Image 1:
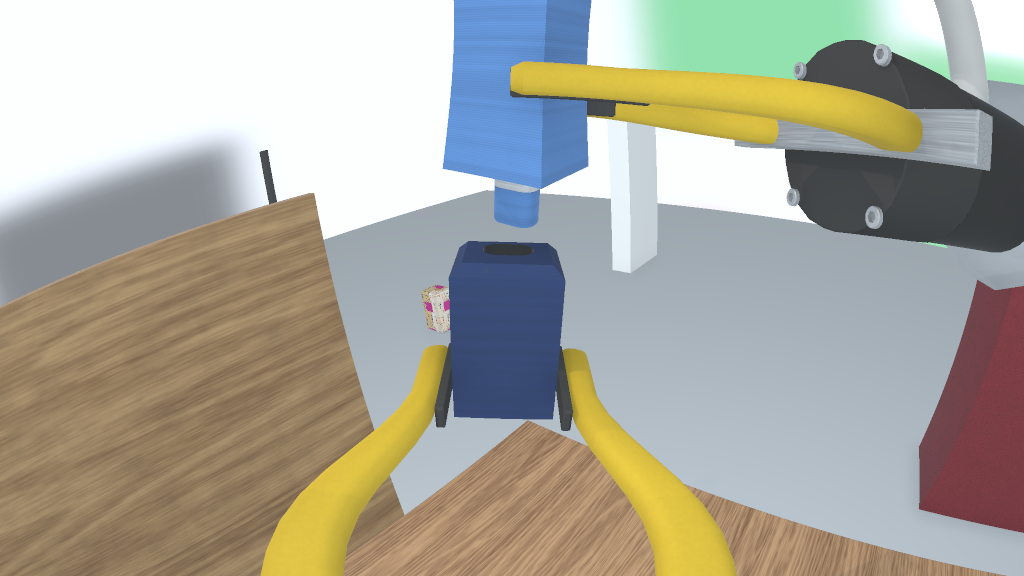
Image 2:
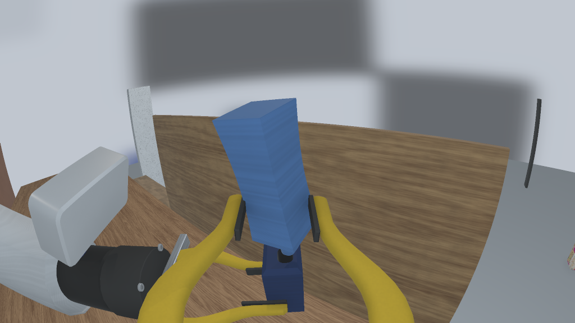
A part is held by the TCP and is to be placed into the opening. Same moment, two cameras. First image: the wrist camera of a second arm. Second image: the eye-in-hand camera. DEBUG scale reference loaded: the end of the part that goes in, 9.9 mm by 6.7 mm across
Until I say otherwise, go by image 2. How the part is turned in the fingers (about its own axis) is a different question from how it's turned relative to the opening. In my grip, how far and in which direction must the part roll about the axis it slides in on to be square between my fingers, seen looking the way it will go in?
31.8° counterclockwise
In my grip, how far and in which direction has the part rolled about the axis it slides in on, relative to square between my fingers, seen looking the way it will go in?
31.8° clockwise
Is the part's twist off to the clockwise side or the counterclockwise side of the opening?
clockwise
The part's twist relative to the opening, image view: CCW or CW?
CW
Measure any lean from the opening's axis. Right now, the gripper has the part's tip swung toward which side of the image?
Right
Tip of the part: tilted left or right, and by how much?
Right by 7.4°
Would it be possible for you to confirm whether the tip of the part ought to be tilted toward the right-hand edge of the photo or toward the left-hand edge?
It ought to be tilted toward the left-hand edge.
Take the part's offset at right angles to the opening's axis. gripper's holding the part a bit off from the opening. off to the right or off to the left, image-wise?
to the right
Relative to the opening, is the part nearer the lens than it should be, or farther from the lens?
Nearer
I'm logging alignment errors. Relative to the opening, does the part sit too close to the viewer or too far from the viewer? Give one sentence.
It sits too close to the viewer.
